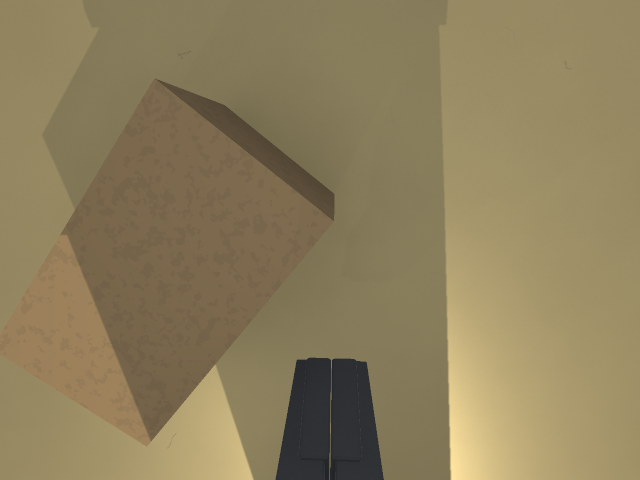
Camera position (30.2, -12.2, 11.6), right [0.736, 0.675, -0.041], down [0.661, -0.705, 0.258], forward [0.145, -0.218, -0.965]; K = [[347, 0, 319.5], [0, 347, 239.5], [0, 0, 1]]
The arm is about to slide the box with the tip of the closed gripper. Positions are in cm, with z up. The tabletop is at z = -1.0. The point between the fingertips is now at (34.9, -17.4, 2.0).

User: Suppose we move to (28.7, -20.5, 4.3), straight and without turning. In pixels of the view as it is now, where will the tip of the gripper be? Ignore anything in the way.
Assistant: (64, 359)

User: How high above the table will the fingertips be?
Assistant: 5.3 cm

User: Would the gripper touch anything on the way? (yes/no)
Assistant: yes
